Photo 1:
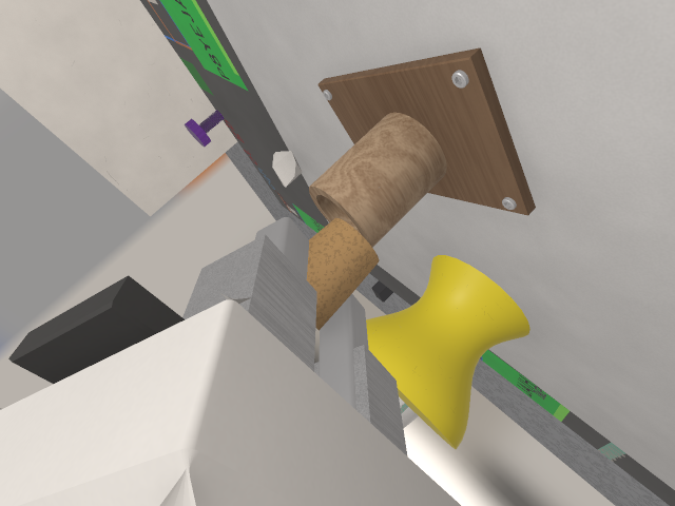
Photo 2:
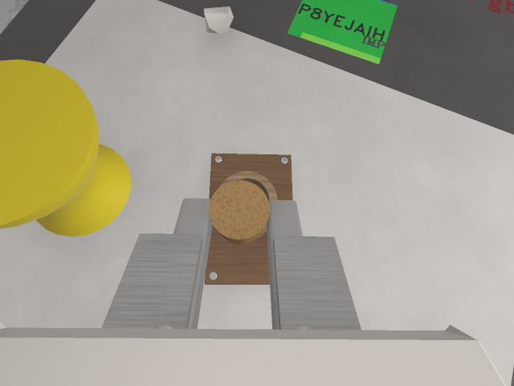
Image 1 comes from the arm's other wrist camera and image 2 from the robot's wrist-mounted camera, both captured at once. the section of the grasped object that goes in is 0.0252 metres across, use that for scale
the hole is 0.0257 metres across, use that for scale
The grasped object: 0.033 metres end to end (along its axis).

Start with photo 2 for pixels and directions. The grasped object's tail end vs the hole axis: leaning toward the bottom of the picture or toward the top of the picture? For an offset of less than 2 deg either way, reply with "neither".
neither

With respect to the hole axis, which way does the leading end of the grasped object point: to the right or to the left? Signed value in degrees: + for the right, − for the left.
0

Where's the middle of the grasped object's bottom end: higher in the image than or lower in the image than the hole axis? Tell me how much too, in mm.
14.9 mm lower

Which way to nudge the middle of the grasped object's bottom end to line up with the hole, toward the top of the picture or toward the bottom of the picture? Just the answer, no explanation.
Up

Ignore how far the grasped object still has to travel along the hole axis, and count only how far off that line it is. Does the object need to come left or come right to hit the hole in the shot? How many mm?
Right, 3.3 mm
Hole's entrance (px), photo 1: (339, 219)
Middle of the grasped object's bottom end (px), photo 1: (356, 240)
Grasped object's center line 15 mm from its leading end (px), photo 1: (327, 269)
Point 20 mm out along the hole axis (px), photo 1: (303, 253)
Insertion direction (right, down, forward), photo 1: [0.70, -0.69, 0.18]
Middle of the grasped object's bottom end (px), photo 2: (240, 223)
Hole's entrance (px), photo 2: (246, 199)
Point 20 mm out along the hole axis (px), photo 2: (246, 188)
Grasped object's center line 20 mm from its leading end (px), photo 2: (239, 215)
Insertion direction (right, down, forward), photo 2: [-0.04, 0.30, 0.95]
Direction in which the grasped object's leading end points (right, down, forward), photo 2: [-0.04, 0.30, 0.95]
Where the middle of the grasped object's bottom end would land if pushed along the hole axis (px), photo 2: (240, 225)
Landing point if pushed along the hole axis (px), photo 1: (363, 233)
